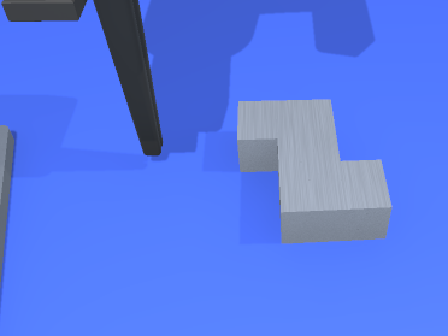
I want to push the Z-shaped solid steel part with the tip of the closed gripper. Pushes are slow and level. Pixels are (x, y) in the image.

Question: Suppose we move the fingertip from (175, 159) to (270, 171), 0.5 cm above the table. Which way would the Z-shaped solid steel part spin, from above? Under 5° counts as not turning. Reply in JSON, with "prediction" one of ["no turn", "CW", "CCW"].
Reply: {"prediction": "no turn"}

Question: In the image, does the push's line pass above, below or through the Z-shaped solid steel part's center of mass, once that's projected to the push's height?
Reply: Through it

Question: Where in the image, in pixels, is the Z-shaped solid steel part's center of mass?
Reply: (307, 166)

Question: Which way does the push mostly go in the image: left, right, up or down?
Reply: right
